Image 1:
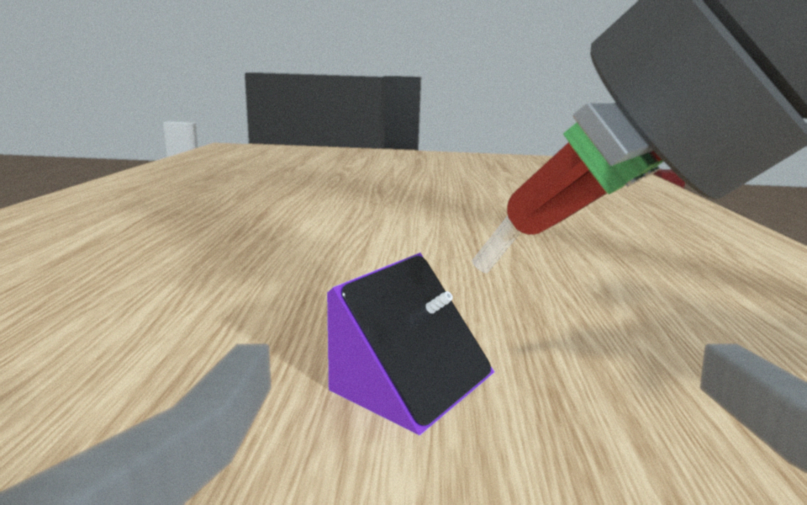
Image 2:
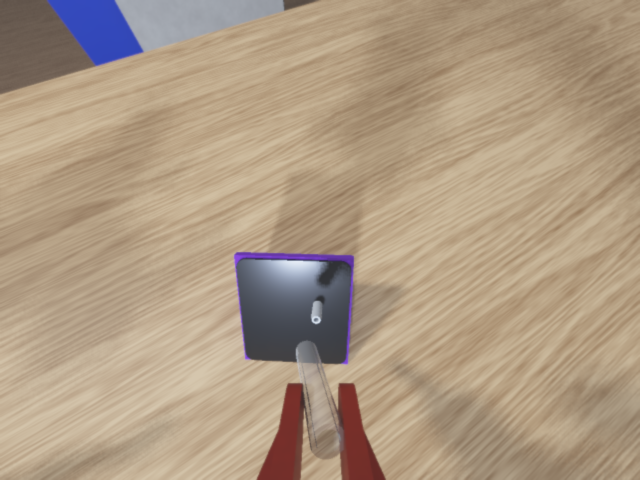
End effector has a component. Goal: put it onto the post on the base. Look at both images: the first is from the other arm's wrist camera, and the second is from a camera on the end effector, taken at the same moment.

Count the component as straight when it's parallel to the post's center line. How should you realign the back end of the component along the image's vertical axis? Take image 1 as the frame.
Tilt it down
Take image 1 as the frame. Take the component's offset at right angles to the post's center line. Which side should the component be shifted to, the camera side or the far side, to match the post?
The far side, 2.5 mm.
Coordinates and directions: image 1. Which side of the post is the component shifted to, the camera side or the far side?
The camera side, 2.5 mm.
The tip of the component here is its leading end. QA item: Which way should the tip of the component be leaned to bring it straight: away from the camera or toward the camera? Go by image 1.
The tip should be leaned 14° away from the camera.
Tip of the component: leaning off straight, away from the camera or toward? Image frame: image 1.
Toward
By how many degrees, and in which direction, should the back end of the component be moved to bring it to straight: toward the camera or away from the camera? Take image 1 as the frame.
14°, toward the camera
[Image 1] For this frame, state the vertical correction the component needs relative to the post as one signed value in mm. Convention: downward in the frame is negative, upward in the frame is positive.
-3.3 mm
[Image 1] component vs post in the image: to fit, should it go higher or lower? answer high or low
low
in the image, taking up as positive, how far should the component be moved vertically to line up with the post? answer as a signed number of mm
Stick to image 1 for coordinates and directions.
-3.3 mm
